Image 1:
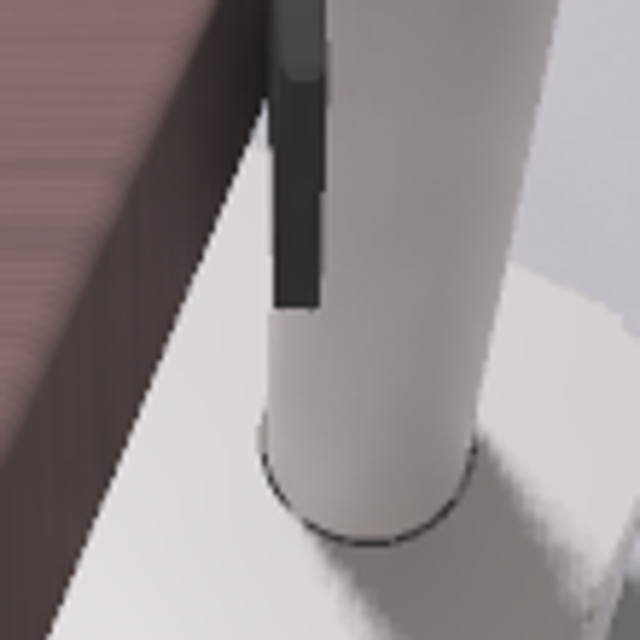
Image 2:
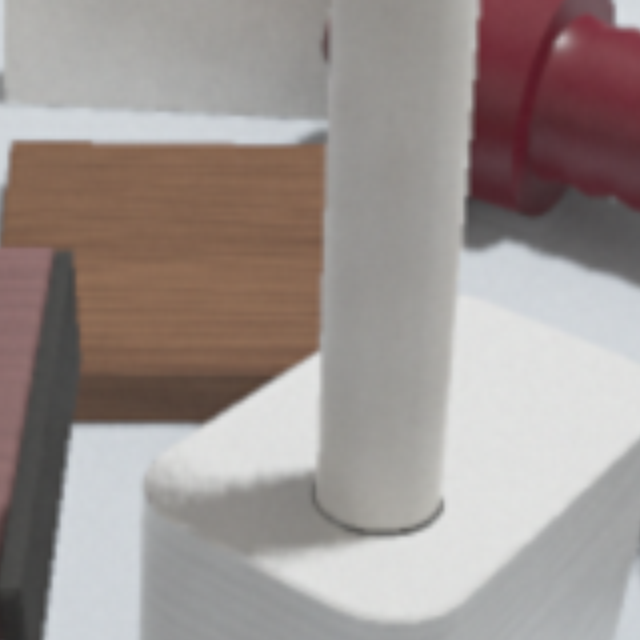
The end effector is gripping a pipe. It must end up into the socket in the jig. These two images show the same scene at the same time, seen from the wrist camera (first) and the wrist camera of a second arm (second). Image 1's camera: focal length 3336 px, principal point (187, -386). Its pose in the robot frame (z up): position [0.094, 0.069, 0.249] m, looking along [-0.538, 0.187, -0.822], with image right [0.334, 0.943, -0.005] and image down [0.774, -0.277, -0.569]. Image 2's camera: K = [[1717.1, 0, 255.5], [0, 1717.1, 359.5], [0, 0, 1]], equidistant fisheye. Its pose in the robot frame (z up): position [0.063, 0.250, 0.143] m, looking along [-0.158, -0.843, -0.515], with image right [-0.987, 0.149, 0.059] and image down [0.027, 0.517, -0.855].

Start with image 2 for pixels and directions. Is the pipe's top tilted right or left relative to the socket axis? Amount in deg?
2.9 degrees left
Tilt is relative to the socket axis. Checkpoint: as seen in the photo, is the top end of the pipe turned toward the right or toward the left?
left
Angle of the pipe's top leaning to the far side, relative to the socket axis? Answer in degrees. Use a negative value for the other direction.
0.4
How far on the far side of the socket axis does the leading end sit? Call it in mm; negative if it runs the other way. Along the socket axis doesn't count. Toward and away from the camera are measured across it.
0
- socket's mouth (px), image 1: (367, 441)
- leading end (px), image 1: (366, 438)
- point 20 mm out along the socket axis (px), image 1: (380, 321)
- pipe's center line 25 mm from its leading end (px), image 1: (382, 304)
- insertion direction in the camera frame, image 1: [0.00, 0.57, 0.82]
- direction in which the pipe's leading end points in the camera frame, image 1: [0.01, 0.53, 0.85]
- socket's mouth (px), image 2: (377, 497)
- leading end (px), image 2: (378, 493)
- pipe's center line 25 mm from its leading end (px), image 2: (390, 285)
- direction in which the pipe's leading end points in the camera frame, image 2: [-0.01, 0.86, 0.50]
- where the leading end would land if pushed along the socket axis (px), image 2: (378, 496)
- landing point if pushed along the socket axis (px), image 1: (366, 440)
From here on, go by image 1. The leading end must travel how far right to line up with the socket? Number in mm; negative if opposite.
0
